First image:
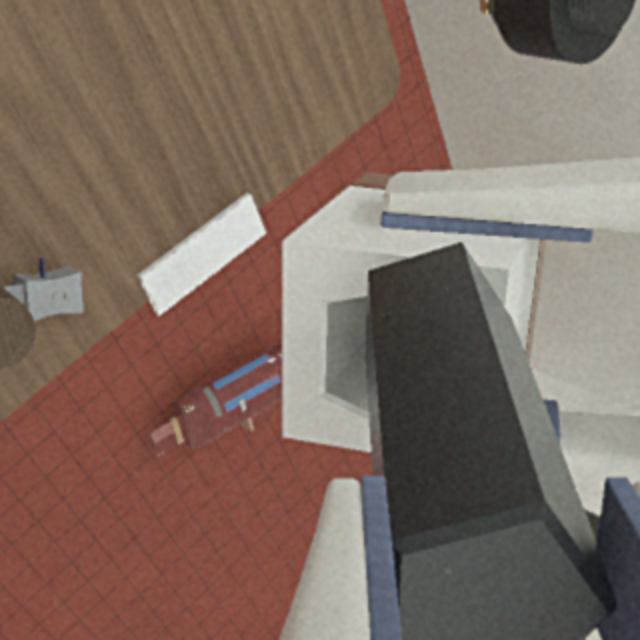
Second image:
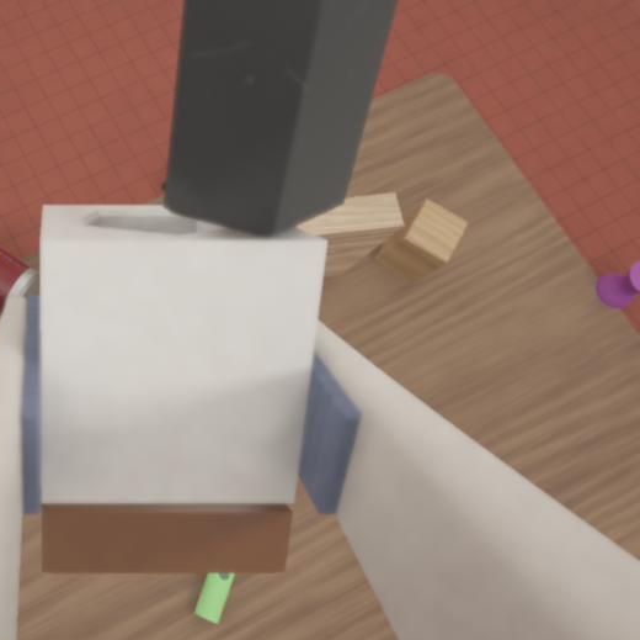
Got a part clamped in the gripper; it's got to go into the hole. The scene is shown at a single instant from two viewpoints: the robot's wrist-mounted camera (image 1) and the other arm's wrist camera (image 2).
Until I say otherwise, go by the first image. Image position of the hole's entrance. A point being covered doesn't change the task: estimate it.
(387, 359)
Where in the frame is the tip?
(431, 314)
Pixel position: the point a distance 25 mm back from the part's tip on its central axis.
(444, 379)
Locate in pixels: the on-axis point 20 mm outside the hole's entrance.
(353, 407)
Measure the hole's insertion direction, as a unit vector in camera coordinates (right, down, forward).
[0.30, -0.51, 0.81]
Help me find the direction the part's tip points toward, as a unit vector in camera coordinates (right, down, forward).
[0.00, -0.55, 0.84]
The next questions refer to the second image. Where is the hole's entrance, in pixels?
(160, 219)
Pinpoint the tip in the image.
(244, 201)
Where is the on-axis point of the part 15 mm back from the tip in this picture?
(263, 92)
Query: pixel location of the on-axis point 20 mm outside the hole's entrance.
(167, 80)
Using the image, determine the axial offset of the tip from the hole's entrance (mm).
4 mm
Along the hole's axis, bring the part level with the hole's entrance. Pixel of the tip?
(242, 227)
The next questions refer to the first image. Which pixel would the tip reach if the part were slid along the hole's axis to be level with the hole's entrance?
(436, 306)
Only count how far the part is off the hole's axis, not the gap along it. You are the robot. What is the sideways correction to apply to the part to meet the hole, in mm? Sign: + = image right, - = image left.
-8 mm
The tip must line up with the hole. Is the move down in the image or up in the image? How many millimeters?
Down, 10 mm
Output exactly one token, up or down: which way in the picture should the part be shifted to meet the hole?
down
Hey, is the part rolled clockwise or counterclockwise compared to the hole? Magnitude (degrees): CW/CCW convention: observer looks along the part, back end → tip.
Counterclockwise, 1.2°
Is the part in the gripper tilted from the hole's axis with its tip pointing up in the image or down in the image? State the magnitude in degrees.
Up, 1.0°
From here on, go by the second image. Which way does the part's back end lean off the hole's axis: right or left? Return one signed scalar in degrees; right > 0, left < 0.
3.4
